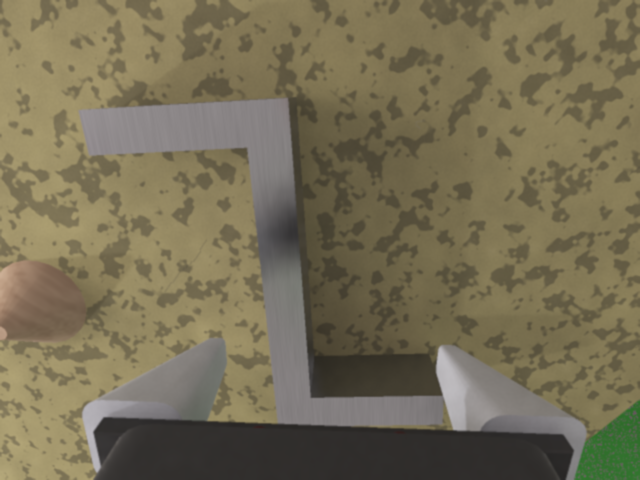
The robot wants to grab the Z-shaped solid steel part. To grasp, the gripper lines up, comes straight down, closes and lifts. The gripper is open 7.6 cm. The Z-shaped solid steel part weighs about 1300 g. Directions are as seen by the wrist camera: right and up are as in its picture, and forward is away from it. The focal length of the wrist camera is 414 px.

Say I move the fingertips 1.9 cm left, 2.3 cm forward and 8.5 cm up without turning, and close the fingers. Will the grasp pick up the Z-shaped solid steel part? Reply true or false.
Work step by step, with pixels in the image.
Open fingertips: (194, 133) and (376, 136)
Their height above the table: 2.0 cm
Way in: a finger hits the Z-shaped solid steel part at (173, 149).
Answer: false

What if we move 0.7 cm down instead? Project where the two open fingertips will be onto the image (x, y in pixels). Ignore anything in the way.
(226, 370) and (437, 377)

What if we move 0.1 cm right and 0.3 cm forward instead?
(231, 349) and (438, 356)
